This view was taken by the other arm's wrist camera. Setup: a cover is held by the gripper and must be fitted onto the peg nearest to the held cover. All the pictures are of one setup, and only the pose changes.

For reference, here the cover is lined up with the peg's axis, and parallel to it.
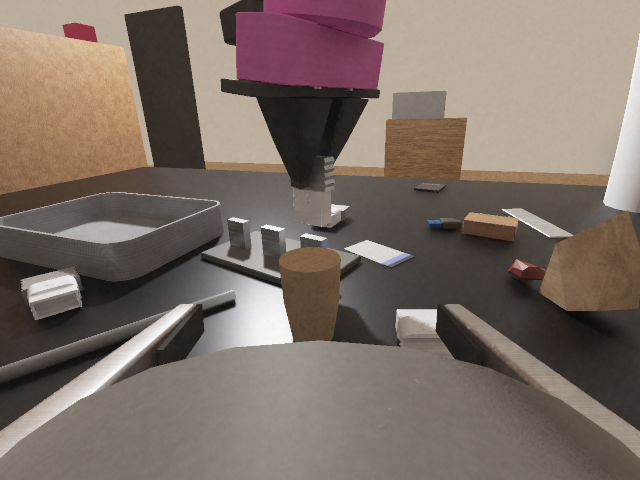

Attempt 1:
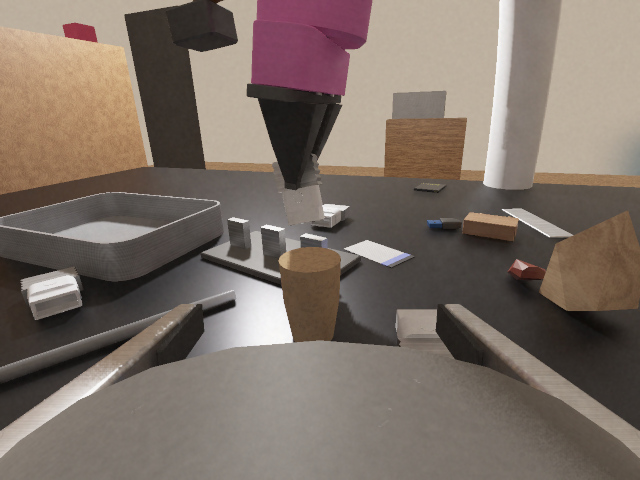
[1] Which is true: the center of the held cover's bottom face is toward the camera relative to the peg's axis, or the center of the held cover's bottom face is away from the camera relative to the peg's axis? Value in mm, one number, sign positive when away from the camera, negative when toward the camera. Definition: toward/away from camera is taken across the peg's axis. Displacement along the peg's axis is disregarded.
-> 3.1

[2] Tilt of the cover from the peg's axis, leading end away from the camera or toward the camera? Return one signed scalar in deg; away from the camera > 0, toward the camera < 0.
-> -14

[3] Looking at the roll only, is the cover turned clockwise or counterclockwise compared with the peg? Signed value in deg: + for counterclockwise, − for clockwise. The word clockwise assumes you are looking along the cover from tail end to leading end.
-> 20

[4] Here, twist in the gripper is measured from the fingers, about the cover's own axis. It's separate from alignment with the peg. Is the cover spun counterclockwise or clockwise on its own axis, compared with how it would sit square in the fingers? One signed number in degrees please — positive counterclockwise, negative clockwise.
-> 1

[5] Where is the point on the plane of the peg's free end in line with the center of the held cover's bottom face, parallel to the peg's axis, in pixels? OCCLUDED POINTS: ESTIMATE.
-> [307, 235]

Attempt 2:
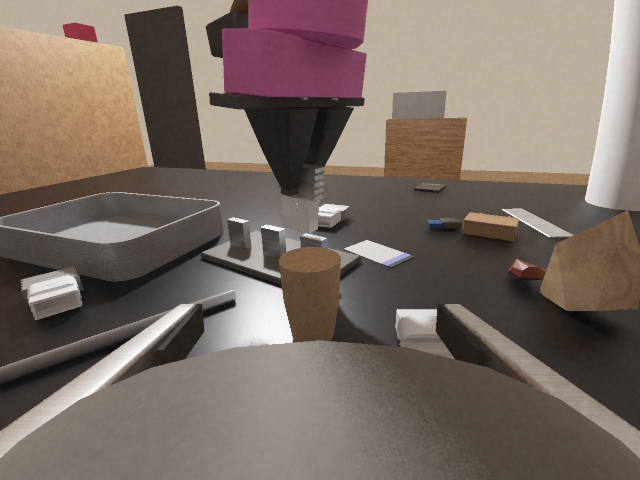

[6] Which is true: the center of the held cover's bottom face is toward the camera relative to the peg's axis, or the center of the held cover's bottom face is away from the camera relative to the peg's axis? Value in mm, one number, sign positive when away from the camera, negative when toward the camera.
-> 5.6

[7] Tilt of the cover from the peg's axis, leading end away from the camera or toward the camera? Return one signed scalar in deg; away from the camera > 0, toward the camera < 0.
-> 3

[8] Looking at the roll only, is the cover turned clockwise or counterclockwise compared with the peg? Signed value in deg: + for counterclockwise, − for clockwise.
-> 2

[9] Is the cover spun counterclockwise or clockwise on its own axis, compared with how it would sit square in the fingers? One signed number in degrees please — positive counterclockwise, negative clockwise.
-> 0

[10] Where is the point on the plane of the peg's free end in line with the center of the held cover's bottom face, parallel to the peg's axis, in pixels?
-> [300, 234]

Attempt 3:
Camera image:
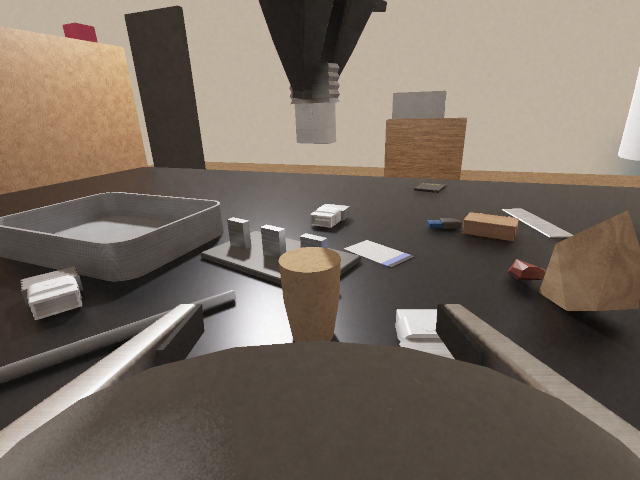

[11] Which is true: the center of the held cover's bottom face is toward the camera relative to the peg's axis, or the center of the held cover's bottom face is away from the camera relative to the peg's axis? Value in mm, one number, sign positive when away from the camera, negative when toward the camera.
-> 2.5

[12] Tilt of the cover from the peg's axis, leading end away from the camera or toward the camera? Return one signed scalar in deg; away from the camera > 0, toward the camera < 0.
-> 1

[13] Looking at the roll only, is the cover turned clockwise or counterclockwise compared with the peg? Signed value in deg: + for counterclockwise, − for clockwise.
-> 0

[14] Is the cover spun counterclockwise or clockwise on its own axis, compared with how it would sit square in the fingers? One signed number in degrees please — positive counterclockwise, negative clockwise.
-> 0

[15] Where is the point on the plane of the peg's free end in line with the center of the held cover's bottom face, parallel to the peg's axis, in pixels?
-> [319, 235]

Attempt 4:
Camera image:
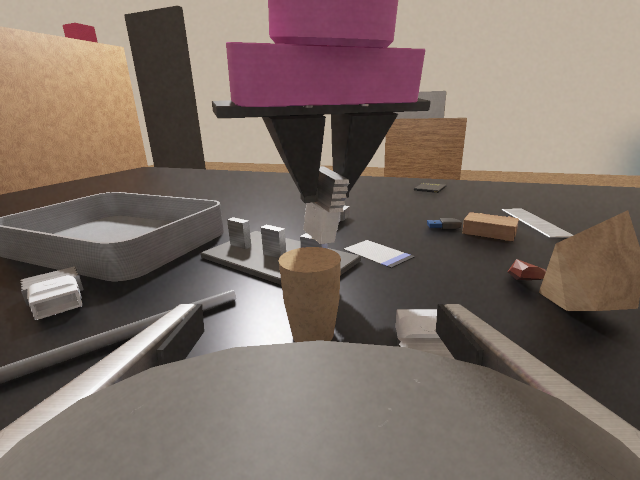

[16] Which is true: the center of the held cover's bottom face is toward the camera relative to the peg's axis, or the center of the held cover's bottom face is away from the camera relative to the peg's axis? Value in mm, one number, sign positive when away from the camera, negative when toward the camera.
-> -5.1

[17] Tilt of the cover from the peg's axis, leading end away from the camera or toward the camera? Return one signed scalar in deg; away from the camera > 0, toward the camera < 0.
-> 5

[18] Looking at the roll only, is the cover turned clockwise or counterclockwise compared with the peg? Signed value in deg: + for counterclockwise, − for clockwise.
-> -23

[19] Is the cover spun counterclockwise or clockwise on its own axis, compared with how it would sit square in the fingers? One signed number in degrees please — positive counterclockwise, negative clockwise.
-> 10

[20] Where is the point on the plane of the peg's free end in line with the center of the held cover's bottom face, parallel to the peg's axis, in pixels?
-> [318, 239]

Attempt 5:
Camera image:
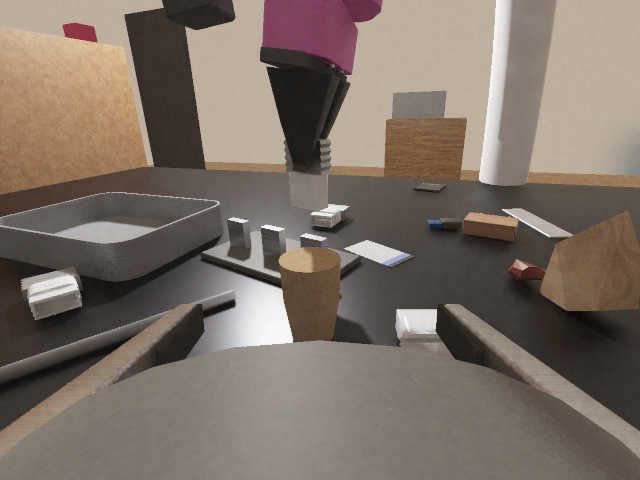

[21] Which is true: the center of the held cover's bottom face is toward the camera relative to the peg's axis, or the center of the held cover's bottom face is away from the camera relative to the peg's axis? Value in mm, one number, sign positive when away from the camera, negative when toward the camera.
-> -0.5

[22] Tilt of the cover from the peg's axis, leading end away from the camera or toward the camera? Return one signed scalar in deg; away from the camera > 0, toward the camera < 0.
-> 0

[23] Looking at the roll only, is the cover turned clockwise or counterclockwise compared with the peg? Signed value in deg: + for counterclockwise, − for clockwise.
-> -2

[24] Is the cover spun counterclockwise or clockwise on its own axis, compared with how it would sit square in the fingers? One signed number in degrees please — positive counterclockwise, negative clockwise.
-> -25

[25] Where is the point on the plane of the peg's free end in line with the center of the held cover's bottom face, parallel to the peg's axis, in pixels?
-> [310, 237]

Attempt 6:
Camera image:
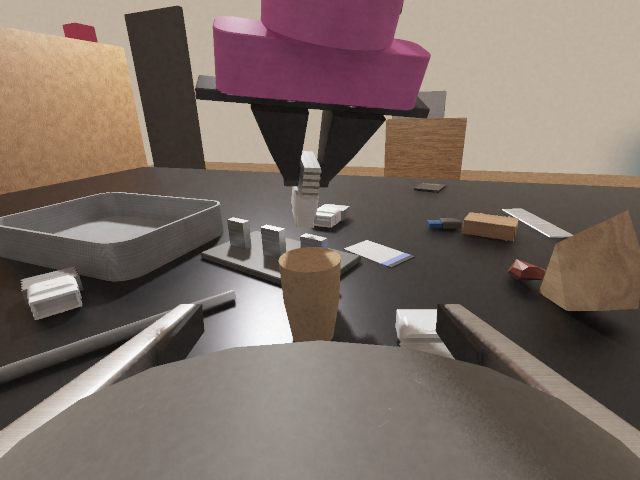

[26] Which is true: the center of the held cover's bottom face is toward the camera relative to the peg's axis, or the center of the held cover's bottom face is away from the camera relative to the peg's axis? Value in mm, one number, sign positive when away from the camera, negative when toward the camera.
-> 6.9

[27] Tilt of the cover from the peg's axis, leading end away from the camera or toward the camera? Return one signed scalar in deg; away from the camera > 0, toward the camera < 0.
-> 14

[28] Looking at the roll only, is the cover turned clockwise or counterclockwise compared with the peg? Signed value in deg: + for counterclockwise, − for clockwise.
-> -43

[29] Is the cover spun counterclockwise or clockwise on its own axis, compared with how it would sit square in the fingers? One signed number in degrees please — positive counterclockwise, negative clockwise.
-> 1

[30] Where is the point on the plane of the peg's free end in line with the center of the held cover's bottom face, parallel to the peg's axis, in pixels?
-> [303, 234]

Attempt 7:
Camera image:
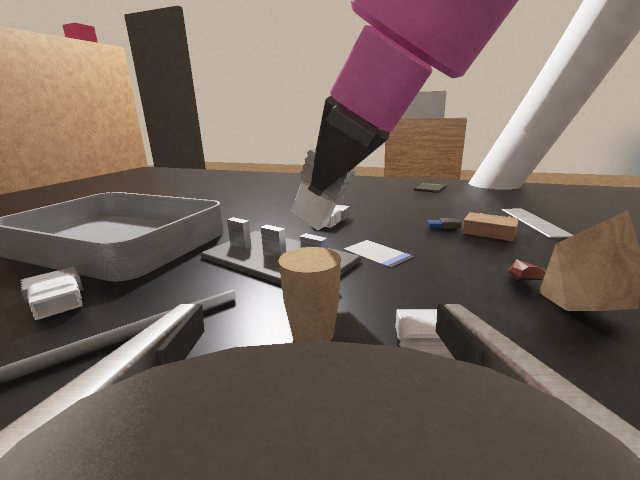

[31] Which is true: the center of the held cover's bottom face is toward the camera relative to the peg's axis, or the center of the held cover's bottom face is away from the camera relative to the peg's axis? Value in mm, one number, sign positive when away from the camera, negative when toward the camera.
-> -4.7

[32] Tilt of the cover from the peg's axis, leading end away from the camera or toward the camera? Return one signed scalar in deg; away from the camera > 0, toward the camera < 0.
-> 16

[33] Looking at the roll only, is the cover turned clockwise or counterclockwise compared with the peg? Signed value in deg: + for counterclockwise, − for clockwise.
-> 3

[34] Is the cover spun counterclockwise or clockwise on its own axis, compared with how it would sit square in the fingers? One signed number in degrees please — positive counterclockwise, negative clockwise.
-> -20

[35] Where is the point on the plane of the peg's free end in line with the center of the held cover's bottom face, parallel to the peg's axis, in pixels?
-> [309, 239]
